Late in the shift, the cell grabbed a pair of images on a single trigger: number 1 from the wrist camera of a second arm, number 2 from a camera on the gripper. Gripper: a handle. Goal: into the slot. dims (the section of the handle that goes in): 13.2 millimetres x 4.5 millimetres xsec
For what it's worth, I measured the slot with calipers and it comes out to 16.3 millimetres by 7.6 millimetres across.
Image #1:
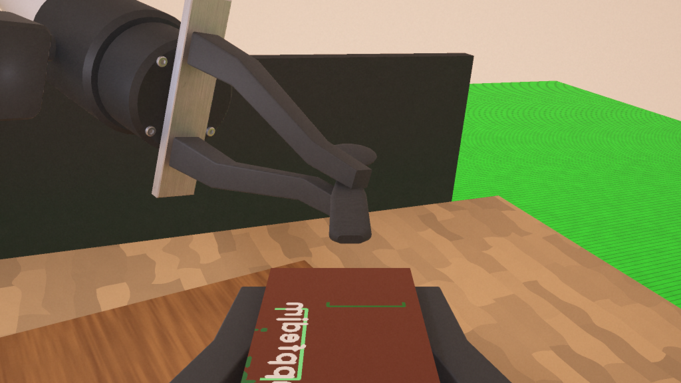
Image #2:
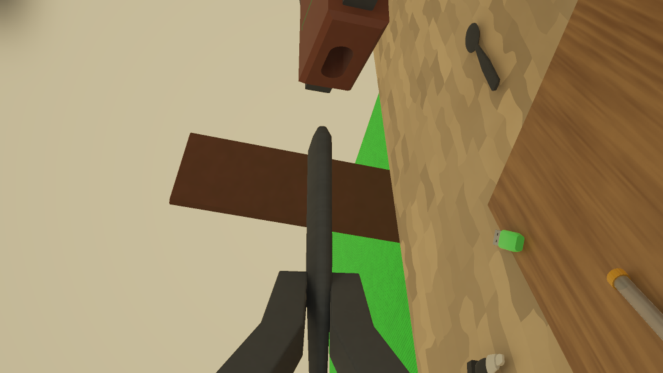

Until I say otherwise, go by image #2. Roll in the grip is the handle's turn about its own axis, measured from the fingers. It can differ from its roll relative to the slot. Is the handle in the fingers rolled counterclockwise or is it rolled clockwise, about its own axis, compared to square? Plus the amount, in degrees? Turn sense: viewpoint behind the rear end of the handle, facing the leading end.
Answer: 16° clockwise

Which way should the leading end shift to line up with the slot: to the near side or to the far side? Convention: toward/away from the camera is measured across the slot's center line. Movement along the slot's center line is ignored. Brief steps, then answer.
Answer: Image #2: leading end at [319, 132], slot at [336, 62]
Image #1: leading end at [350, 239], slot at [349, 295]
Let g be the gap along the axis, d the offset away from image #2's camera, and s the offset to the right in image #2
s ≈ -5.2 mm
In image #2 it looks 19.9 mm out along the axis: 0.8 g + 0.61 d + 0.01 s = 19.9
In image #1 it looks 0.7 mm across the axis (right is positive): 0.95 d - 0.31 s = 0.7
Solving: g = 25.7 mm, d = -1.0 mm
Answer: far side
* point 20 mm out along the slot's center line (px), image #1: [348, 263]
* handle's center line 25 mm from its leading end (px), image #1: [349, 211]
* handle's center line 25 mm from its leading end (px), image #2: [319, 211]
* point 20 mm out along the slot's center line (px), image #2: [337, 117]
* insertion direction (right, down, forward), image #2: [0.00, -0.90, 0.43]
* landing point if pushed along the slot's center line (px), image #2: [320, 60]
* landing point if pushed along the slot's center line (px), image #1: [352, 277]
